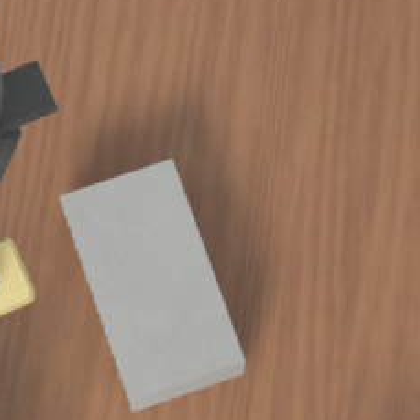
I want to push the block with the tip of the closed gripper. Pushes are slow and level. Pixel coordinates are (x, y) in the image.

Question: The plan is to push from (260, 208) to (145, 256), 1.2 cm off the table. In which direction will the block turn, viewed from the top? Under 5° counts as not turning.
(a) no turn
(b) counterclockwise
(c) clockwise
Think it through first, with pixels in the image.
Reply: In the image, it goes mostly left.
The center of mass is at (152, 286).
The push's line passes above the center of mass.
Pushing left, above the center of mass, turns it counterclockwise.
Answer: b
